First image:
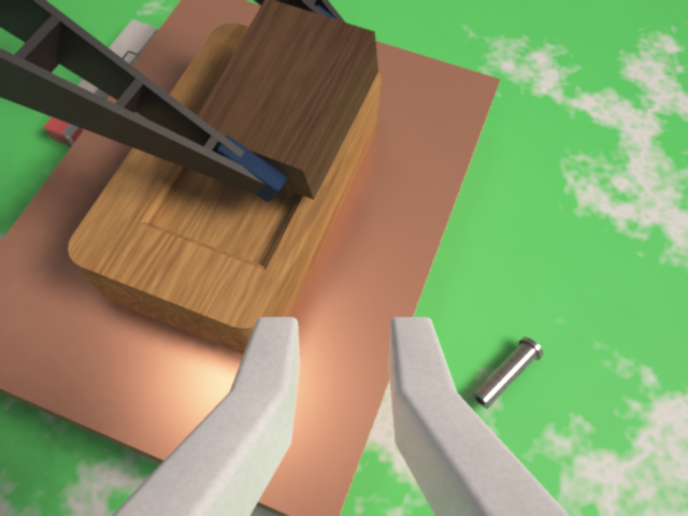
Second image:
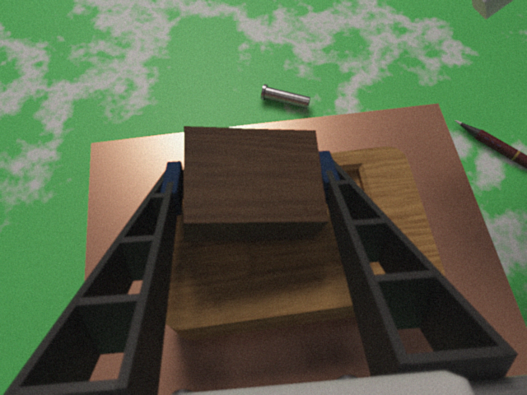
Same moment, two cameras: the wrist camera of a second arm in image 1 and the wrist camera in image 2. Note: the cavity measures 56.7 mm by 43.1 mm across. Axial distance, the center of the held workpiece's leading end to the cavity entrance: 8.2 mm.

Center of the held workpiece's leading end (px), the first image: (295, 115)
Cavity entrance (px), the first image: (241, 176)
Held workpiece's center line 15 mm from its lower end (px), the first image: (287, 91)
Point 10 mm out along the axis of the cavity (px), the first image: (237, 159)
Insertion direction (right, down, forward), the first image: [-0.02, 0.45, 0.89]
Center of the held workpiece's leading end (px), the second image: (247, 195)
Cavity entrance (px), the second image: (308, 215)
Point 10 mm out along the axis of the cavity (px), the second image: (310, 206)
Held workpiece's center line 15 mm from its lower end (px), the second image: (252, 180)
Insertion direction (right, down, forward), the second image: [0.00, 0.44, 0.90]
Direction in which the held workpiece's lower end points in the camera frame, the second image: [-0.18, 0.39, 0.90]
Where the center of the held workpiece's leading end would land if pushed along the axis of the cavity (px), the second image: (248, 203)
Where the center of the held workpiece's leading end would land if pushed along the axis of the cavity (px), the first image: (296, 130)

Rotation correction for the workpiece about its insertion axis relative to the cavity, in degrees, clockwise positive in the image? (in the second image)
-3

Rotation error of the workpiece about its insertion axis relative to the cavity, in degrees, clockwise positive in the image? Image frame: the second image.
+3

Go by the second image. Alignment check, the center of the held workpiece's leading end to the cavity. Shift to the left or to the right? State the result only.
Right

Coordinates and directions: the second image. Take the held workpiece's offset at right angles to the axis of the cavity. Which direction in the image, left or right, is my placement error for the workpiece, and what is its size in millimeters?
Left, 28 mm

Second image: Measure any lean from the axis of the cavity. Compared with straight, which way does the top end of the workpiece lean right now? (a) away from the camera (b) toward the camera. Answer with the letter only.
b

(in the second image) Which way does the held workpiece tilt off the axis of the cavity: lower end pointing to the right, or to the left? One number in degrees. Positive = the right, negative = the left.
-10

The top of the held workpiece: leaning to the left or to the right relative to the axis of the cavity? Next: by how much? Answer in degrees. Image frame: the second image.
Right, 10°

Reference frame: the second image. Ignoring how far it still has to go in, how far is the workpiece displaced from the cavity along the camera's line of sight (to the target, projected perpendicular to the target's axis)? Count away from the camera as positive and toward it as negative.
+5 mm

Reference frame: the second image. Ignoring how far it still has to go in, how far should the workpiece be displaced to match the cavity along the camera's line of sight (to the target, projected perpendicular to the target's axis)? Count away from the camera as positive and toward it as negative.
-5 mm

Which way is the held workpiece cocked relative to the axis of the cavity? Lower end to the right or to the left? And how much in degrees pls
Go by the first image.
Right, 9°

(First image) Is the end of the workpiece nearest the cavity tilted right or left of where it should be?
right

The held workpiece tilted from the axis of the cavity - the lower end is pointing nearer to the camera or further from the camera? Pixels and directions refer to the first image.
Further

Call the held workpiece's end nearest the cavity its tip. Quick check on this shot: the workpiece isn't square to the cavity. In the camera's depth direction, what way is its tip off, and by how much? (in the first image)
Away from the camera, 6°
